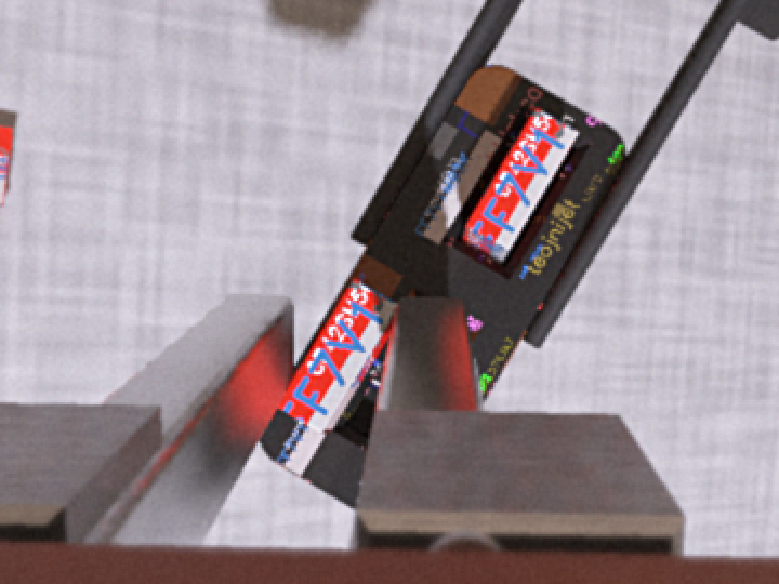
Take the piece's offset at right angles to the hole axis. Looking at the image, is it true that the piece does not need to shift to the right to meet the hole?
No

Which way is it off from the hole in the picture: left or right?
Left

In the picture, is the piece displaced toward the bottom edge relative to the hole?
No

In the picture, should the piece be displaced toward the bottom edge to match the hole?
Yes

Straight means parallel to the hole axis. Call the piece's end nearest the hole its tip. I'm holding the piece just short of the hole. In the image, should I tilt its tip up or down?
Up

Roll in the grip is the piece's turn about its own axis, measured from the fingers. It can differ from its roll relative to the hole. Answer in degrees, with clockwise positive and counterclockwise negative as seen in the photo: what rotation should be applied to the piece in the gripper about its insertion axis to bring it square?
-30°

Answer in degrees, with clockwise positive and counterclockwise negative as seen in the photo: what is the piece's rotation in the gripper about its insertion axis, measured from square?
+30°

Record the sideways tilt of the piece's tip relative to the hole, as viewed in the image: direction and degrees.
Left, 2°

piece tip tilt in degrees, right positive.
-2
